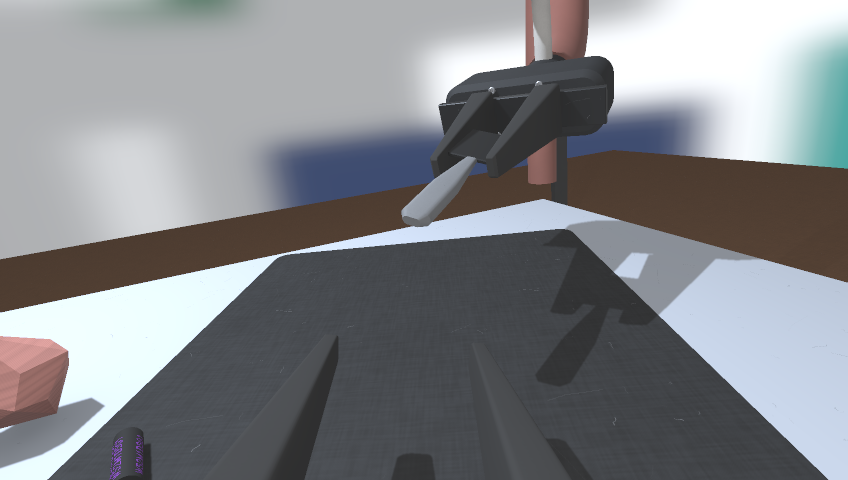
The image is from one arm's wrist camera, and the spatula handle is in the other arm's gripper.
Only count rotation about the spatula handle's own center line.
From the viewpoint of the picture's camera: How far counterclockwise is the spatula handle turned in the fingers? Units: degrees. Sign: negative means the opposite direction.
-15
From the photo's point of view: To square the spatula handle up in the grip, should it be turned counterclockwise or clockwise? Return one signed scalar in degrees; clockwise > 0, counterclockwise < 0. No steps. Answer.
-15
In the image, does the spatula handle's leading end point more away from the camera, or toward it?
Toward
